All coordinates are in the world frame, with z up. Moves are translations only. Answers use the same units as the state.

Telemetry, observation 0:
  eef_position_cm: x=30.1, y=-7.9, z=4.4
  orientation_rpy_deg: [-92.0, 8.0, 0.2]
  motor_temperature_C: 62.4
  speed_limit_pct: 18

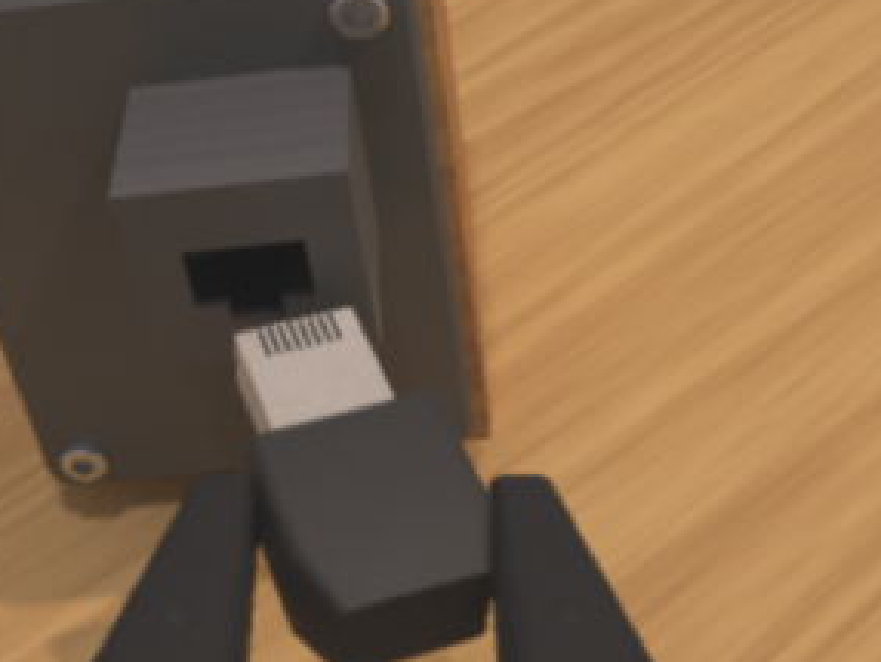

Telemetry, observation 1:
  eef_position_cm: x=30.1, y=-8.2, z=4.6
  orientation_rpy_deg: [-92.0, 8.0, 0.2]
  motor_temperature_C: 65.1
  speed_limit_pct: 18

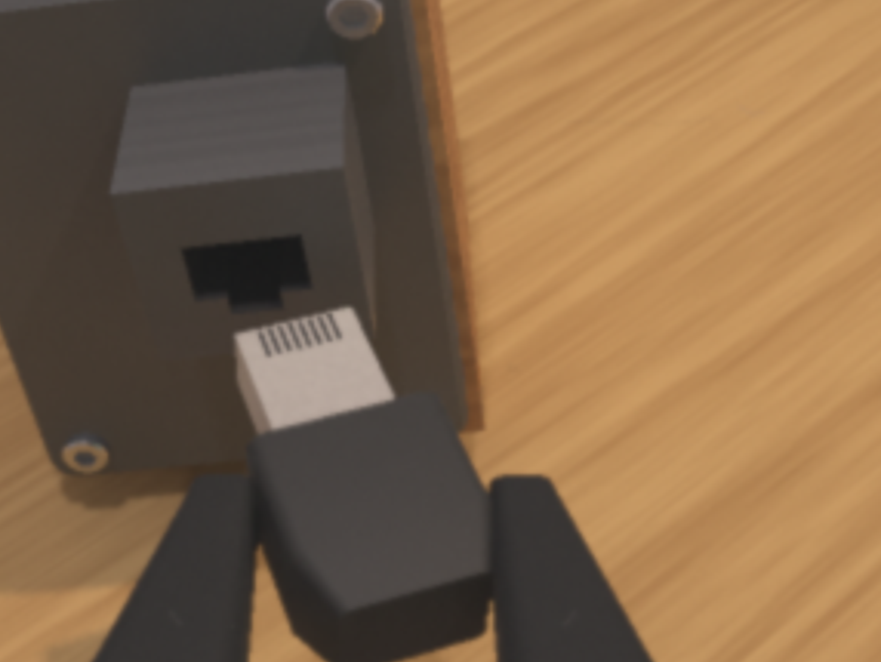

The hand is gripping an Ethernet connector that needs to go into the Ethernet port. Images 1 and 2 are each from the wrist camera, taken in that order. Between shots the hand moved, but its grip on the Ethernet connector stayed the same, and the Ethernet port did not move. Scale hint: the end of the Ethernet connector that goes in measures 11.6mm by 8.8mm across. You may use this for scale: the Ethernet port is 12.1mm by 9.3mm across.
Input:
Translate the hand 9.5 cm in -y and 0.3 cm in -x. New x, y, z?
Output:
x=29.8, y=-17.7, z=4.6
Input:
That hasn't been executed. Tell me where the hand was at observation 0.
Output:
x=30.1, y=-7.9, z=4.4
